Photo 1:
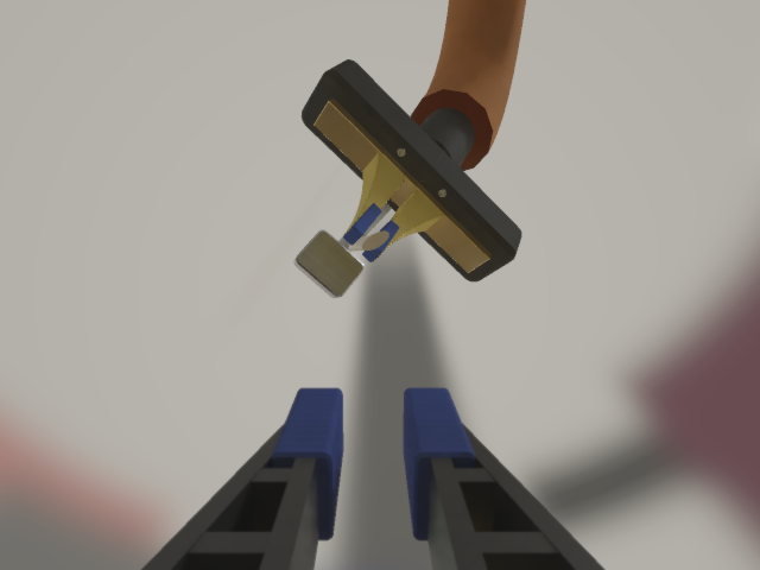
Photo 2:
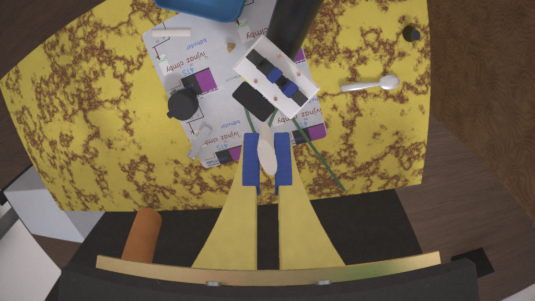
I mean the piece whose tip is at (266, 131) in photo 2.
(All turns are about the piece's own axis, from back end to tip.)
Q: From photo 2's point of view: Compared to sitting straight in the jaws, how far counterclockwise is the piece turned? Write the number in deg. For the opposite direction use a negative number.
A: 17
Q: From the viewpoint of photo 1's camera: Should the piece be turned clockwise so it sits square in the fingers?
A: No
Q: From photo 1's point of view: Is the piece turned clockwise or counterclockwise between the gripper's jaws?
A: Clockwise
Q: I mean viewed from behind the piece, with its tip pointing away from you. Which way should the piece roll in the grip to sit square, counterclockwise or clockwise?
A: Clockwise
